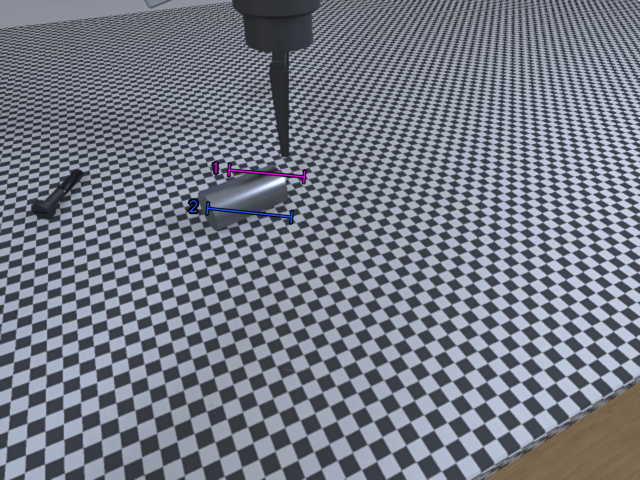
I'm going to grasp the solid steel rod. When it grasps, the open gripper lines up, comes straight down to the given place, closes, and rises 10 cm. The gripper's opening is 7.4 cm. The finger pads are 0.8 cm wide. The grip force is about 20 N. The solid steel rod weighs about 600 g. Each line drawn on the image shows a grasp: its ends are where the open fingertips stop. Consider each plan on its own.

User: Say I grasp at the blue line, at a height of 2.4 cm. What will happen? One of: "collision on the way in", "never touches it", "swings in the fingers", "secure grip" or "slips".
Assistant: collision on the way in

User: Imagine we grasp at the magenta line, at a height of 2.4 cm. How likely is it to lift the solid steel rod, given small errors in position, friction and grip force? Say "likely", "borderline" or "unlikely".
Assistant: unlikely
